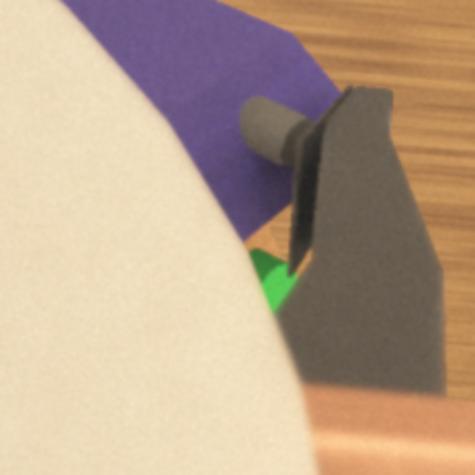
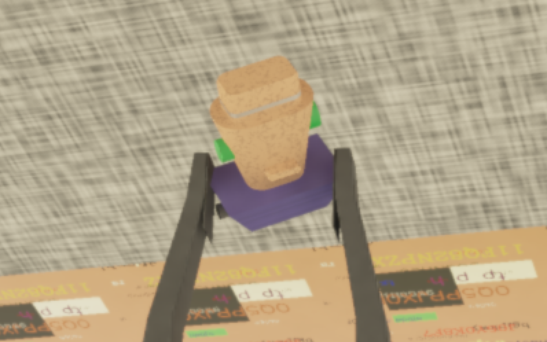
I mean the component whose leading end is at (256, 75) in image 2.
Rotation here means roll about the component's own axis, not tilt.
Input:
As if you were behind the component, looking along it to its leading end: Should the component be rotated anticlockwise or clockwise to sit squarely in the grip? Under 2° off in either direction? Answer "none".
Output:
Anticlockwise
